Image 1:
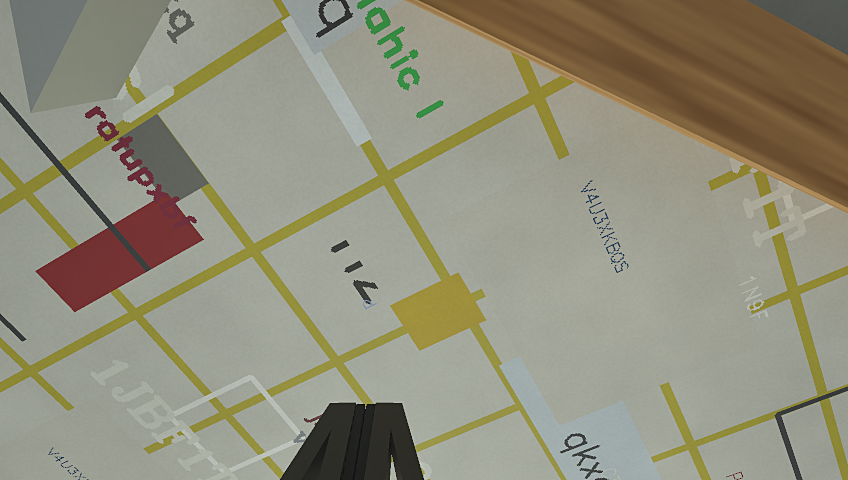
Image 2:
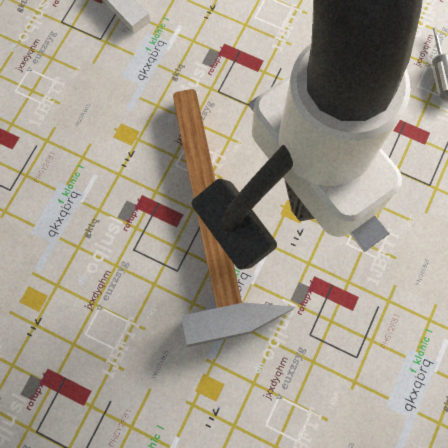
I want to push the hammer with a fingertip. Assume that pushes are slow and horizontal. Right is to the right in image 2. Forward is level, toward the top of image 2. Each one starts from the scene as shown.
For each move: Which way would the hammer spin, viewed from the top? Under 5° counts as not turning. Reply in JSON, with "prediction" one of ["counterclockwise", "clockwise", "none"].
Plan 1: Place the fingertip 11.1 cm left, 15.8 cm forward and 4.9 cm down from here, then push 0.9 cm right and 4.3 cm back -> {"prediction": "none"}
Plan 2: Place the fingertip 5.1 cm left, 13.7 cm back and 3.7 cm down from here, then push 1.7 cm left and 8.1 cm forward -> {"prediction": "none"}
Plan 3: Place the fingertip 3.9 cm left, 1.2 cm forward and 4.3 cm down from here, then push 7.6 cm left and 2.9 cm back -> {"prediction": "counterclockwise"}
